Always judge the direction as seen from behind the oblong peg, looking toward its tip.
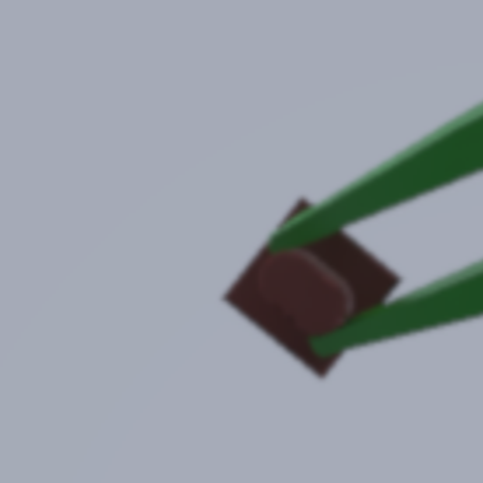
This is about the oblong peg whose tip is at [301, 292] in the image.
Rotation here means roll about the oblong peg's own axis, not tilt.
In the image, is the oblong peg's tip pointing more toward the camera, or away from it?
toward
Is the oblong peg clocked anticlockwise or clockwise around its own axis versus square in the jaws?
clockwise
